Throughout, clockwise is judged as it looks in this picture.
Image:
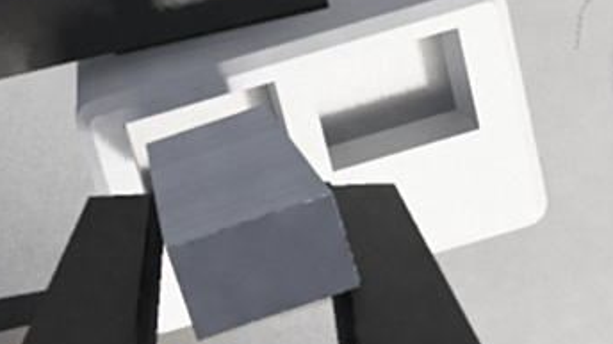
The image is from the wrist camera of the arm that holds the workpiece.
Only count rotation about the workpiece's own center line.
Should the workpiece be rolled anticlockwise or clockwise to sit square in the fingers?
clockwise
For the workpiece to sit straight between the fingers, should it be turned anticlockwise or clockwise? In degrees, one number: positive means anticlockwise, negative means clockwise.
-15
